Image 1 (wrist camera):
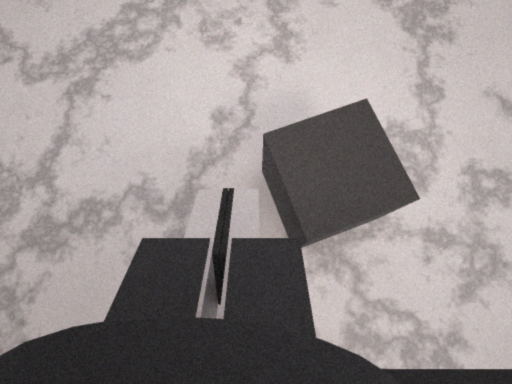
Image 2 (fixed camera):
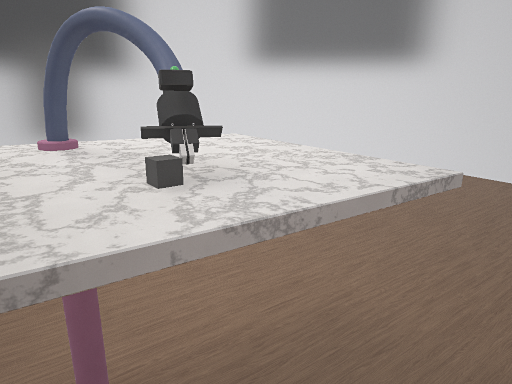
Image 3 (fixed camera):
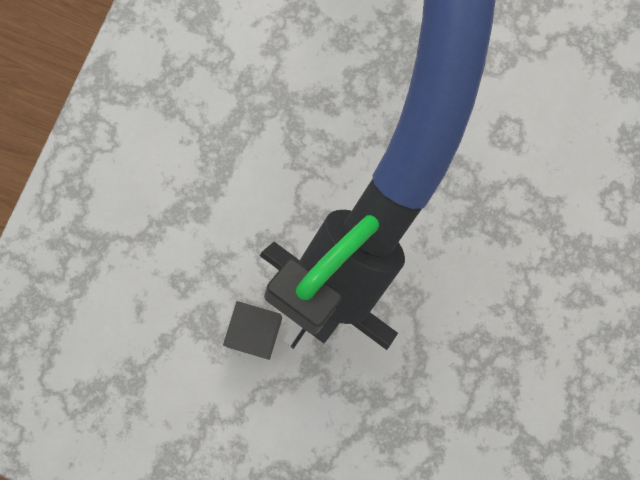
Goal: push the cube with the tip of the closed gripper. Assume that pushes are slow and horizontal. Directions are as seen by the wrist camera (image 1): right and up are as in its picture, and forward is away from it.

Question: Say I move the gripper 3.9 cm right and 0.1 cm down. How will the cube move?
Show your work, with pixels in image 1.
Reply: The push goes from (230, 212) to (337, 214).
In image 1, it goes mostly right.
The center of mass is at (326, 182). Projected to the push's height, it's at (333, 173).
The push's line passes below the center of mass.
Pushing right, below the center of mass, turns it counterclockwise.
Answer: It slides, and turns counterclockwise by about 40° (seen from above).
